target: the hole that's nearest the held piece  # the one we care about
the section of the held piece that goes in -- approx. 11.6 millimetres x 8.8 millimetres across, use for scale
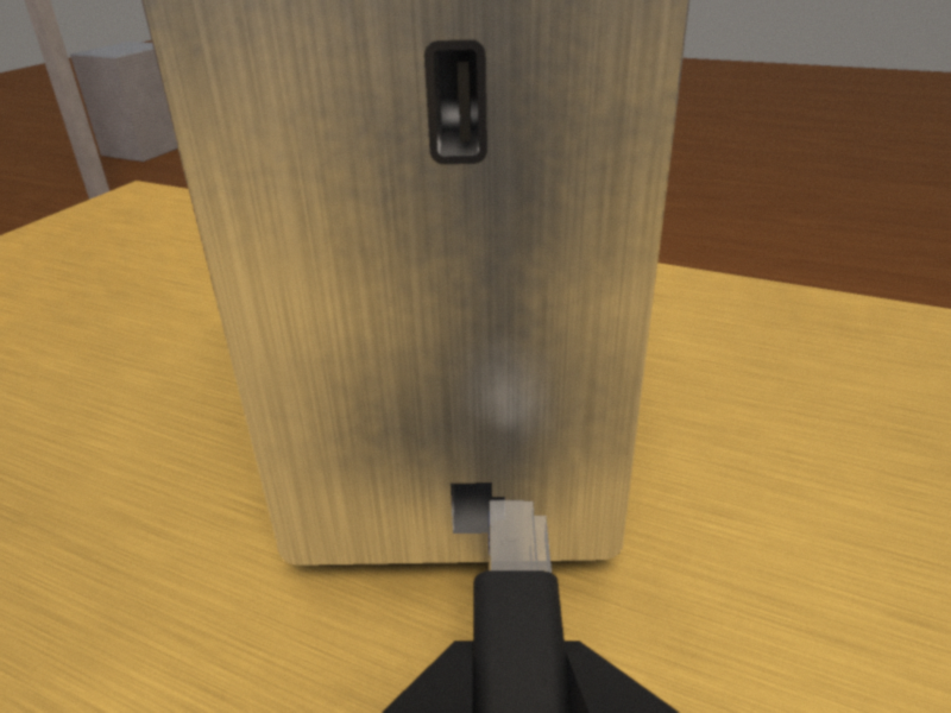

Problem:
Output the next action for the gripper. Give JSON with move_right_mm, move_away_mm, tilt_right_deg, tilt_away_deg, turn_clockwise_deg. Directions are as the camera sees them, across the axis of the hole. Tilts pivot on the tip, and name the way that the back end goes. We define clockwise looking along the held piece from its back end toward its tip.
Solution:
{"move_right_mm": -6.3, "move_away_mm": 6.6, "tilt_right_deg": 0, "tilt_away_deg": -4, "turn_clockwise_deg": -1}
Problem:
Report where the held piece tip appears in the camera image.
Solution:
(510, 525)
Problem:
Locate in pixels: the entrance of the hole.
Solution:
(472, 508)
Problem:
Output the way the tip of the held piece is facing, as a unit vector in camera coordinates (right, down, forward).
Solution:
[0.00, -0.59, 0.81]
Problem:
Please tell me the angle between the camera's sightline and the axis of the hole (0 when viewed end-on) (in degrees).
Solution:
45°
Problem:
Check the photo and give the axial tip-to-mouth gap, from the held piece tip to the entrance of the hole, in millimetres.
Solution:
11 mm
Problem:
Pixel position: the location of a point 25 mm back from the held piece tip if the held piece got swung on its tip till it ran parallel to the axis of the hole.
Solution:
(518, 668)
